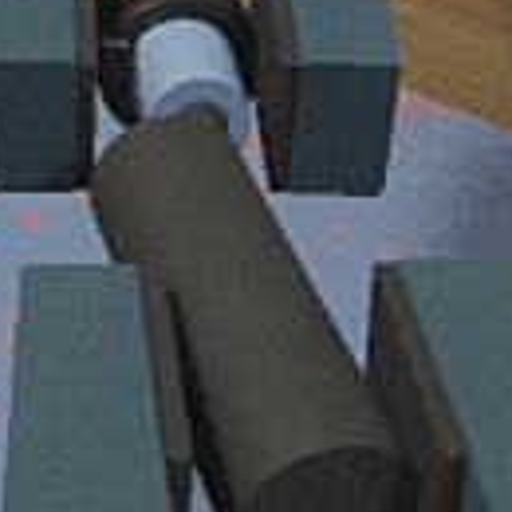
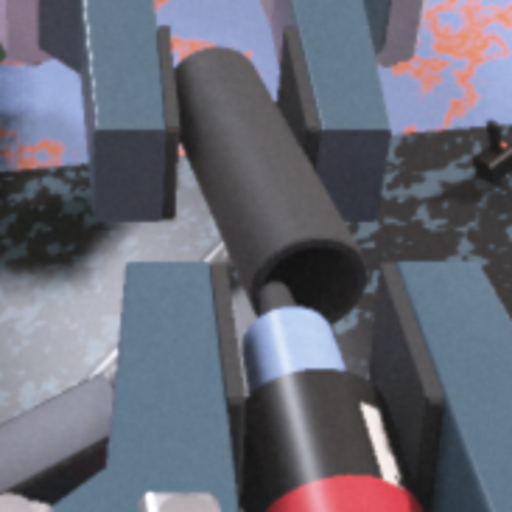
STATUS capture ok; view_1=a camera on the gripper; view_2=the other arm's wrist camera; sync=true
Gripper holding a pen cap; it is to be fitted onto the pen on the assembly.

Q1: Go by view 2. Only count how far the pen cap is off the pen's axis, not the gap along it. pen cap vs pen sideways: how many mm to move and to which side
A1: 4.5 mm, left
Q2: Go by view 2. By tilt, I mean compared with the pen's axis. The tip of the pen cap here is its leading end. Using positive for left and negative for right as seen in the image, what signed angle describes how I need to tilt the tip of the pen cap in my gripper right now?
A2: 7°
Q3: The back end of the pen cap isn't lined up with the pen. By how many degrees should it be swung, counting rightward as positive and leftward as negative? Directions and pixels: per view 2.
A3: +7°
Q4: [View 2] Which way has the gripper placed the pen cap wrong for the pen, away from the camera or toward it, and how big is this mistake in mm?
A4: Away from the camera, 2.0 mm.
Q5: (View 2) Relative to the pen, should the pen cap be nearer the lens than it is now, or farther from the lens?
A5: Nearer
